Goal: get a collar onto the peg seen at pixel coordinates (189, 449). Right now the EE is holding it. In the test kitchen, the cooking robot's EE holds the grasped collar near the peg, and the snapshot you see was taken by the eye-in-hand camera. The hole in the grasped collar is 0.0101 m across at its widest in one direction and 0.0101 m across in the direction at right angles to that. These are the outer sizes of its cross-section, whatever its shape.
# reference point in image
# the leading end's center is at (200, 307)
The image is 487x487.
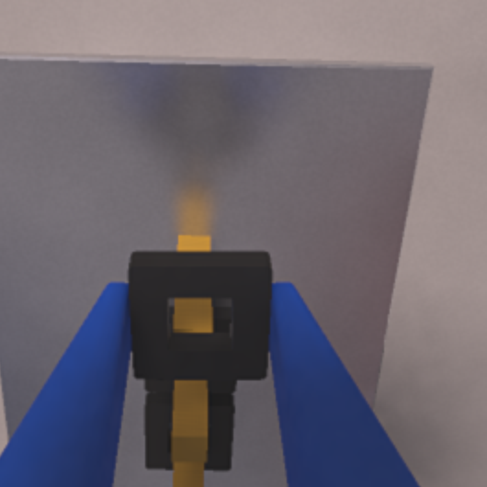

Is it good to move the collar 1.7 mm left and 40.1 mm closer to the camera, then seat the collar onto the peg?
No. That move goes the wrong way. Shift the collar 1.7 mm left and 40.1 mm farther from the camera. Then push it straight on.
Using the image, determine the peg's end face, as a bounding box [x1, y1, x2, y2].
[171, 436, 207, 462]
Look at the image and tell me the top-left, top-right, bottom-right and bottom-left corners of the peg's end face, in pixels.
(172, 436), (207, 436), (206, 462), (171, 461)
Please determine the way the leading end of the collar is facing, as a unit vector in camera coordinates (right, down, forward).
[0.00, -0.45, 0.89]
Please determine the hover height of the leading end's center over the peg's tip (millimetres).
8.1 mm
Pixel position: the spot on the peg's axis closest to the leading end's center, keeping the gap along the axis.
(189, 482)
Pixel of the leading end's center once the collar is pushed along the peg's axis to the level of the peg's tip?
(200, 280)
